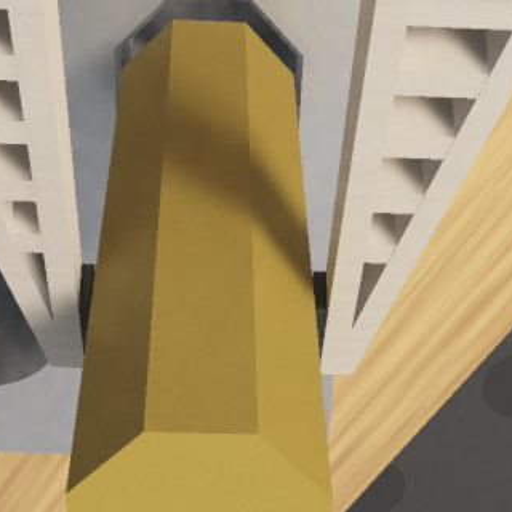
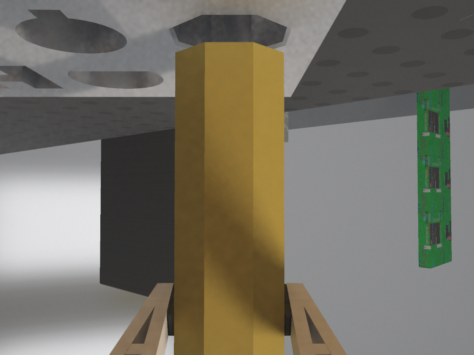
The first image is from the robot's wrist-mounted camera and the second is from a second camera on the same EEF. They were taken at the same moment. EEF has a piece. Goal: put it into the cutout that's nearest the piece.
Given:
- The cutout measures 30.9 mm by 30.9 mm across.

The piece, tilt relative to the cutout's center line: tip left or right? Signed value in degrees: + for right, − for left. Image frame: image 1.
0
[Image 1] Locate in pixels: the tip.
(207, 105)
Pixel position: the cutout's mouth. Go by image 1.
(208, 90)
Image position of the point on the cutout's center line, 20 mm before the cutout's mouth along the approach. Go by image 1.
(207, 138)
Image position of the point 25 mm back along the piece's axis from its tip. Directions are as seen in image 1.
(206, 168)
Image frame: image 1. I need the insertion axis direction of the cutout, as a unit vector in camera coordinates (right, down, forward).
[-0.03, -0.65, 0.76]
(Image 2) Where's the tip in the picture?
(230, 59)
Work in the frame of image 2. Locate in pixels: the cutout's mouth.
(230, 37)
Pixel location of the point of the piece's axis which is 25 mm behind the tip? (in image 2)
(229, 147)
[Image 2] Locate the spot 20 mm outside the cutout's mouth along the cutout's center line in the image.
(230, 107)
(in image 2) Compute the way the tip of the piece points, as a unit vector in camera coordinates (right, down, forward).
[0.00, -1.00, 0.03]
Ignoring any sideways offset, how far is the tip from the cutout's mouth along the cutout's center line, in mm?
6.1 mm
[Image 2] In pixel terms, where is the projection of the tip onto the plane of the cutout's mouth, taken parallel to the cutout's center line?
(230, 37)
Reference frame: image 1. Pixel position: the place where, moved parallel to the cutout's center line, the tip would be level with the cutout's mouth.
(208, 91)
